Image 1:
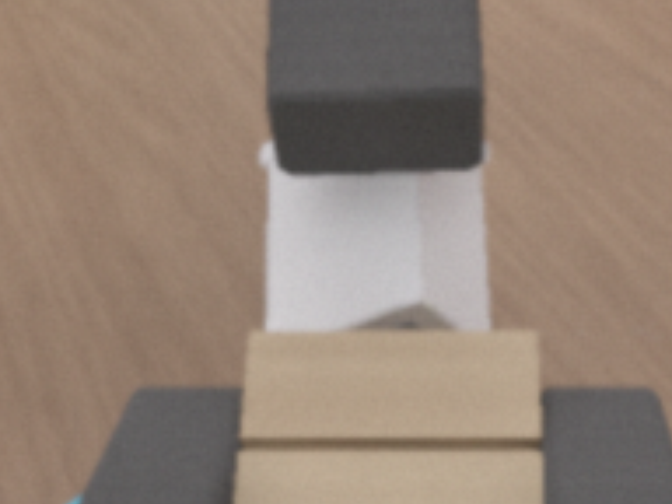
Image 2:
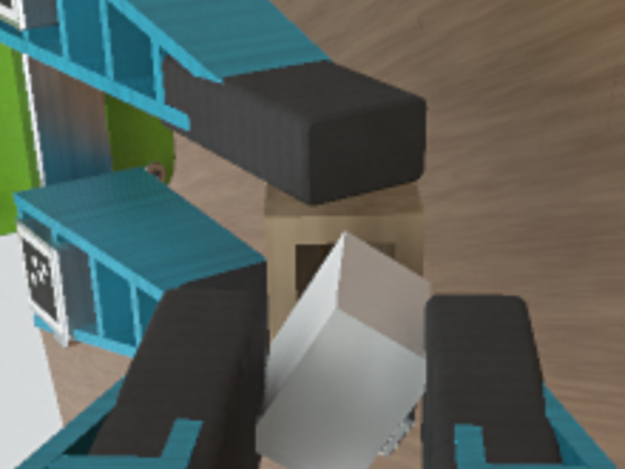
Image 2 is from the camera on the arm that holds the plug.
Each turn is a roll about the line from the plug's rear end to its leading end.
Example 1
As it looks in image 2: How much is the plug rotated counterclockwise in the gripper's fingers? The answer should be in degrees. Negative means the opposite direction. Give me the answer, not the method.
-32
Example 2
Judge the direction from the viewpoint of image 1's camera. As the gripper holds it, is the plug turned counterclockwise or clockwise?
counterclockwise
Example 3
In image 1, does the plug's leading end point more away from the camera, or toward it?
toward
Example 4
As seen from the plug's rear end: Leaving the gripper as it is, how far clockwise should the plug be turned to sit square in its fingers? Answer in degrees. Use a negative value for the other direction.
-32
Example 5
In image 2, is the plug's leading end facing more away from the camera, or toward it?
away
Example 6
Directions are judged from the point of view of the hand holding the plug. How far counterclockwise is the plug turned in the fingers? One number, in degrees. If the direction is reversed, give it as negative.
-32
